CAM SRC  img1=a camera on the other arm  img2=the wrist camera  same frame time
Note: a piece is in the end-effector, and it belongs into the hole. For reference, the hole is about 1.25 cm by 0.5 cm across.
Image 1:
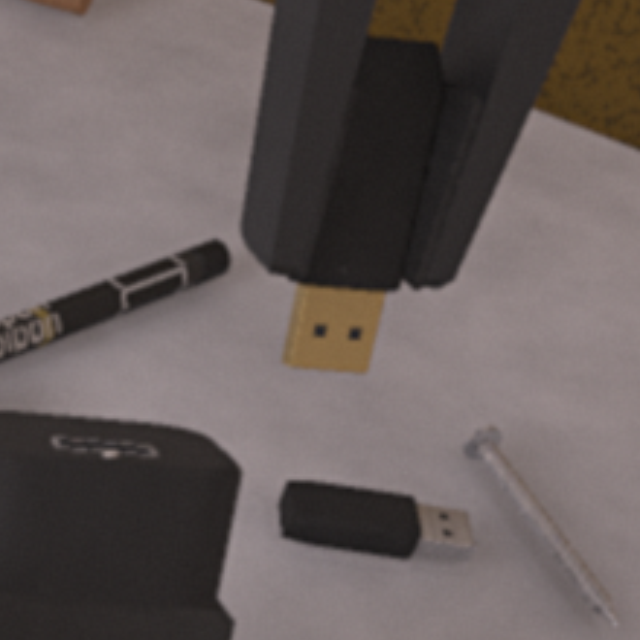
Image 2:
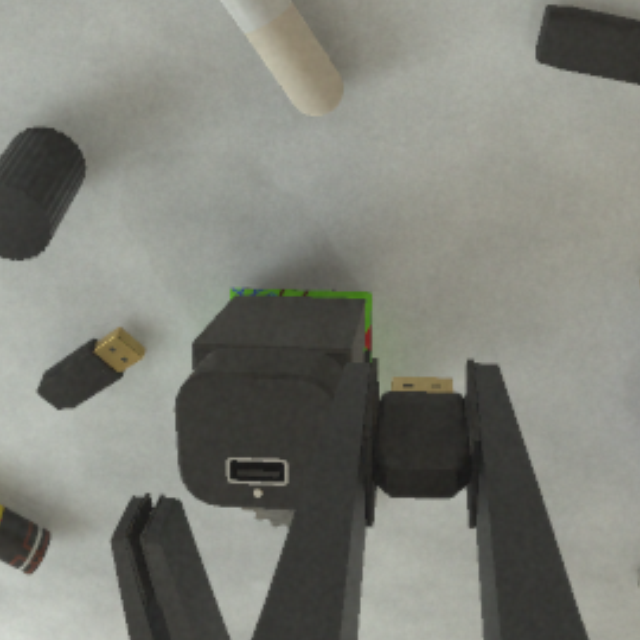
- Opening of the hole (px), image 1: (104, 446)
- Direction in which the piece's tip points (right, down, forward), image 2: [-0.01, -0.39, 0.92]
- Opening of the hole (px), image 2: (257, 471)
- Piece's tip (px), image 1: (323, 368)
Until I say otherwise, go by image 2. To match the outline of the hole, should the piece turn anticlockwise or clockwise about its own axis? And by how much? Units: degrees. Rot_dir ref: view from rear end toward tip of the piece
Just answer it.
Clockwise, 2°
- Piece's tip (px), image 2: (422, 387)
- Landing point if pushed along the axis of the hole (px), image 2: (422, 372)
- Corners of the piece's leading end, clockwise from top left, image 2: (392, 376), (452, 377), (451, 398), (392, 398)
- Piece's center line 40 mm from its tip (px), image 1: (387, 78)
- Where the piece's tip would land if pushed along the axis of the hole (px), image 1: (309, 432)
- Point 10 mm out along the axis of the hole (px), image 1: (115, 372)
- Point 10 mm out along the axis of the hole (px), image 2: (248, 490)
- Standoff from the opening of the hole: 9.8 mm
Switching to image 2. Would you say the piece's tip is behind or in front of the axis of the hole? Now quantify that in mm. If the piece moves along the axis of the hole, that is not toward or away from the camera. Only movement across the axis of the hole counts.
In front, 31.8 mm
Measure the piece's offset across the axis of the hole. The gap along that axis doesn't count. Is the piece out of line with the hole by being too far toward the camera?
Yes
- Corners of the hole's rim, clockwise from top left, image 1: (56, 439), (146, 446), (153, 454), (60, 446)
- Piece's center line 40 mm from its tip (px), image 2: (421, 470)
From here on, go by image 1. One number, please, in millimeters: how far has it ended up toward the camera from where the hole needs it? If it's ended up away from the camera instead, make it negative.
-33.0 mm
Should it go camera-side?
Yes.
